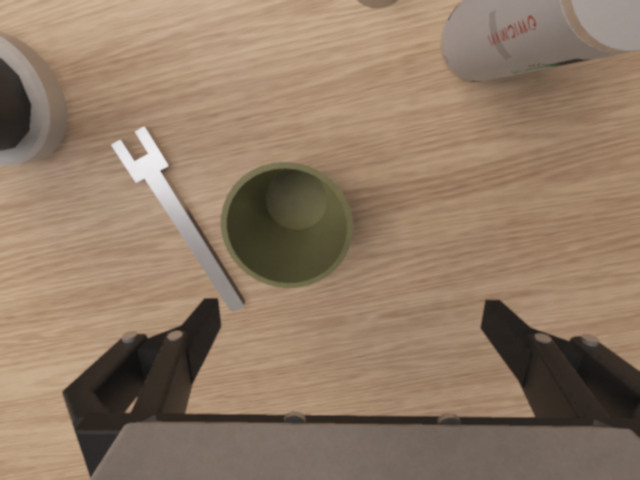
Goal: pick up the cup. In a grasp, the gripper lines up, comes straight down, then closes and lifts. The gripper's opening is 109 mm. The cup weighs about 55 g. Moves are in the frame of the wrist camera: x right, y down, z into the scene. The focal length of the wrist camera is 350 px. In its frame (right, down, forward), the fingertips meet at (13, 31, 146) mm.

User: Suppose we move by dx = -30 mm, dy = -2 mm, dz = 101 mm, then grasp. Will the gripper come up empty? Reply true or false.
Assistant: true

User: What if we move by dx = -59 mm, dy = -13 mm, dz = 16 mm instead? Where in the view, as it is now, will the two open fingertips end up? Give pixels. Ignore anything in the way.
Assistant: (102, 278) and (337, 279)

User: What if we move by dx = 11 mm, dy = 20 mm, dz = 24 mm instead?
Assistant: (257, 344) and (482, 345)

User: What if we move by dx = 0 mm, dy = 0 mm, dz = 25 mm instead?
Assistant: (234, 302) and (458, 303)

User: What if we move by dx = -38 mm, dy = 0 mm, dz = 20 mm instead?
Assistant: (153, 304) and (382, 305)

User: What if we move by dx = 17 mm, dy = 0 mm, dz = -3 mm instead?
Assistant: (259, 314) and (527, 315)

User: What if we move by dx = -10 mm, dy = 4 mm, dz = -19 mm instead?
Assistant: (177, 334) and (479, 336)

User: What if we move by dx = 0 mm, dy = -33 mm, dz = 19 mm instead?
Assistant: (231, 234) and (464, 235)
